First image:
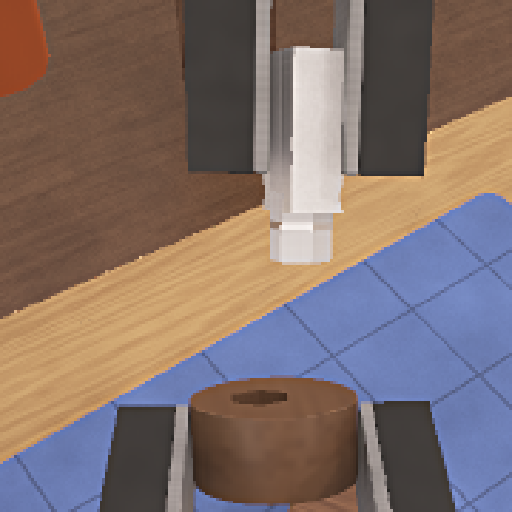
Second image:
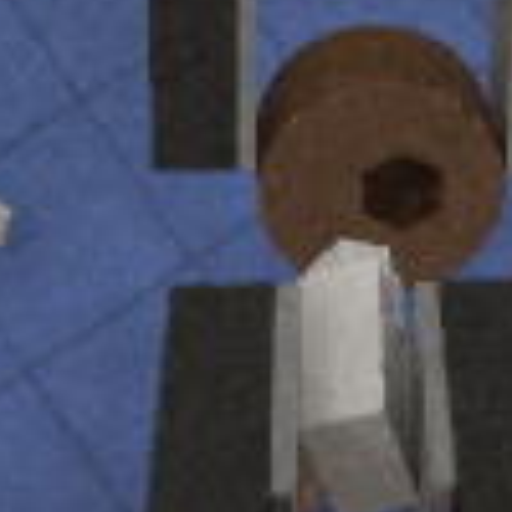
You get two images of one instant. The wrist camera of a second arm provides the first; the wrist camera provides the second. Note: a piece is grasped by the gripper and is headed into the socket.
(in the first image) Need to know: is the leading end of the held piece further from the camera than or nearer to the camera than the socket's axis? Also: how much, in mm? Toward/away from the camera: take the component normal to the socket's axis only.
Nearer, 4.7 mm

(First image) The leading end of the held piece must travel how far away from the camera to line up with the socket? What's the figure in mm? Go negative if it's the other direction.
4.7

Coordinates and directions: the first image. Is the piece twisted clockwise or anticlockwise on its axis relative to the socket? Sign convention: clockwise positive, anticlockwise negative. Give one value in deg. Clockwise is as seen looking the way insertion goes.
-16.8

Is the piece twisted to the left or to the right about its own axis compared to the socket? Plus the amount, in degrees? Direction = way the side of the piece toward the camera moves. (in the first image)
Right, 16.8°
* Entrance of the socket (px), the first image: (260, 397)
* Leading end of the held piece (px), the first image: (300, 260)
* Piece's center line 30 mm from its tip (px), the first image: (303, 73)
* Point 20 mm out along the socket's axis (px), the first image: (255, 289)
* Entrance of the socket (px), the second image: (403, 192)
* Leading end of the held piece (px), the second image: (354, 275)
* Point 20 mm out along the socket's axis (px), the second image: (417, 282)
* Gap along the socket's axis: 25.6 mm
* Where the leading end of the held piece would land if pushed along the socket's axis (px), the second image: (341, 159)
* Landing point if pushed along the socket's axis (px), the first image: (303, 402)

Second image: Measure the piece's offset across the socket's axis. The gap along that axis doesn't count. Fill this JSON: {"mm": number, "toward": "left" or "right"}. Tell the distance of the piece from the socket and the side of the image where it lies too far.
{"mm": 7.1, "toward": "left"}

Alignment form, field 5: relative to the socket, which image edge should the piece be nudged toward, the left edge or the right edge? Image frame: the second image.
Right edge
